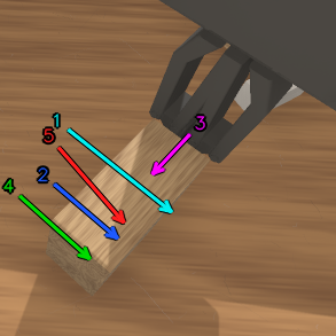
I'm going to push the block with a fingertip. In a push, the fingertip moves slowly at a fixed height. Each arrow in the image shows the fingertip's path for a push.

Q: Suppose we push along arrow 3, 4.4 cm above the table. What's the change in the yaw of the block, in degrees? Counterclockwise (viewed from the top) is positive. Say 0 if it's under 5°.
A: 0
